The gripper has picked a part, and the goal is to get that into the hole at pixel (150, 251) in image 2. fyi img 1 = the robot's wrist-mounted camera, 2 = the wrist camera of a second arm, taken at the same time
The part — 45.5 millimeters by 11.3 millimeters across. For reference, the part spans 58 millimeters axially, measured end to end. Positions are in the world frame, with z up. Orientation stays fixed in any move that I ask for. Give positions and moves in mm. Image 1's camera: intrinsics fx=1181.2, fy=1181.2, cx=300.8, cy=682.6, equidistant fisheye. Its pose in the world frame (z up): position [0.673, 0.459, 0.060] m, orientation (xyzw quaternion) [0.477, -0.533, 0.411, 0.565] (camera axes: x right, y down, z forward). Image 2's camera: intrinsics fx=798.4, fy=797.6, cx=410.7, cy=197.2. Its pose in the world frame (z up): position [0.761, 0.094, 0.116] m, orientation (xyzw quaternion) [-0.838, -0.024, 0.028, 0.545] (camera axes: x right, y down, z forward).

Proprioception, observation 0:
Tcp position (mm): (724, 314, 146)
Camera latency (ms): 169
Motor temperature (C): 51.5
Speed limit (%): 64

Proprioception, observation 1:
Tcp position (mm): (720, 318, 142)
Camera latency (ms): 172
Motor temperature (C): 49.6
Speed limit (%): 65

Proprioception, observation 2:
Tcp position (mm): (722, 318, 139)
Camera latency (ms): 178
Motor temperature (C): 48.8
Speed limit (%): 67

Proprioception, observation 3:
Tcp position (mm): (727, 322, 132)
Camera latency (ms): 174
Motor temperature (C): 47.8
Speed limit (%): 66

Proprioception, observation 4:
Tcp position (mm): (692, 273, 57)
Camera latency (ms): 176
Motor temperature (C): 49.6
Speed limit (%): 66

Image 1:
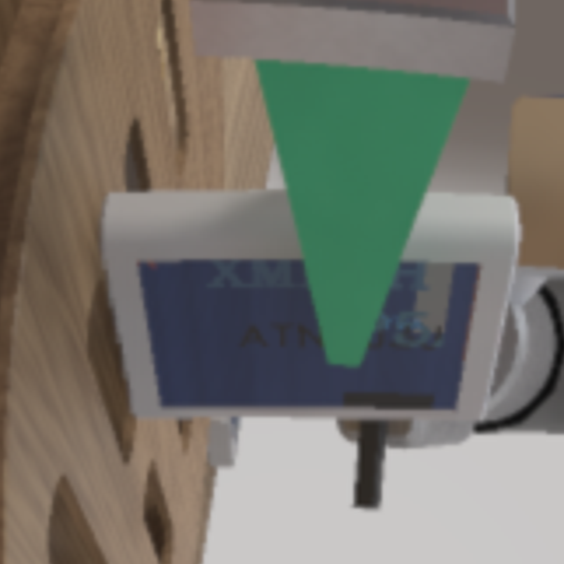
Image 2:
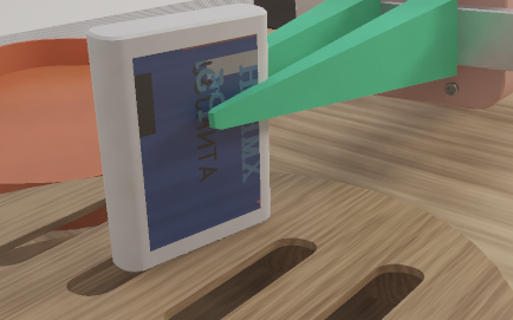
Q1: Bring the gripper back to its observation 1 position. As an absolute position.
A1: (720, 318, 142)
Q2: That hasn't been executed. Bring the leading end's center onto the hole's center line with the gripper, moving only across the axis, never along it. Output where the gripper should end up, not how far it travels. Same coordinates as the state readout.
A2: (682, 267, 57)
